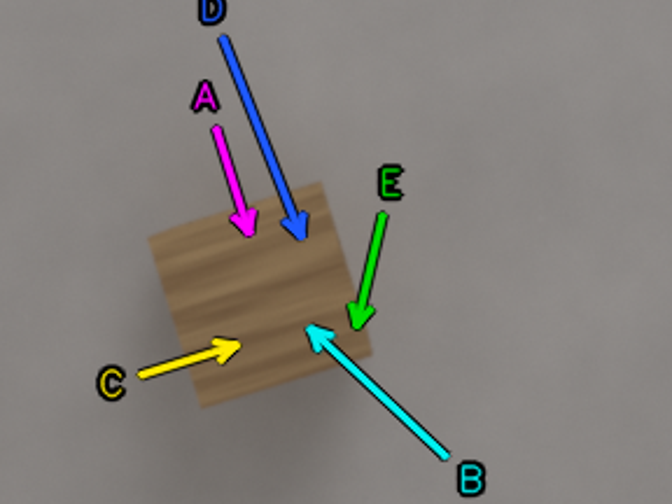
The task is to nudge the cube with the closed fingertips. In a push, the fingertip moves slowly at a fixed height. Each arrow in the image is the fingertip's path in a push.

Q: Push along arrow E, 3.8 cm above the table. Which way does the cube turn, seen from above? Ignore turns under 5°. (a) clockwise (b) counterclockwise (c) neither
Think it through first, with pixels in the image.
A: The push goes from (382, 215) to (356, 325).
In the image, it goes mostly down.
The center of mass is at (265, 287). Projected to the push's height, it's at (261, 294).
The push's line passes right of the center of mass.
Pushing down, right of the center of mass, turns it clockwise.
Answer: a
